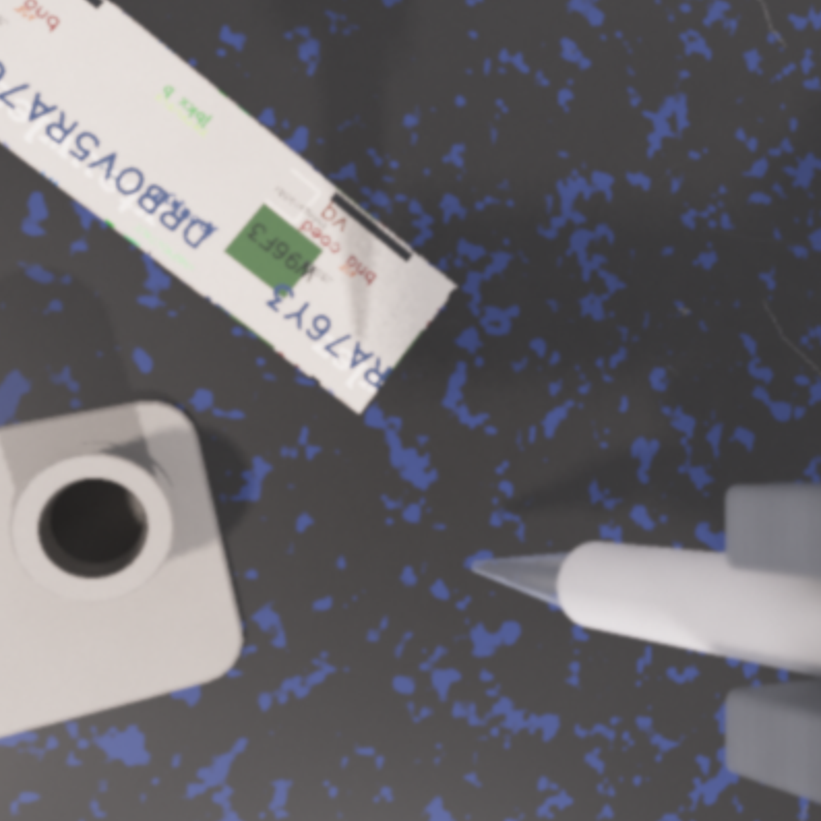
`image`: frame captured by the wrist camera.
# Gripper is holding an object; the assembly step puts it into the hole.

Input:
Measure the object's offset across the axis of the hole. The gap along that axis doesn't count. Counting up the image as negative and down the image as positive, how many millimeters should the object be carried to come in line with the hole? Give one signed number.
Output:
-6 mm

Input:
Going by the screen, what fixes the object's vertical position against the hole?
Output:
Bring it higher

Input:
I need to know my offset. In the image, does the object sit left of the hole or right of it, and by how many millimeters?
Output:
Right of it, 49 mm

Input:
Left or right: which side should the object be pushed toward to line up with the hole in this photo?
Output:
left

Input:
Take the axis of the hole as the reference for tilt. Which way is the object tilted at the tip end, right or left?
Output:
Left
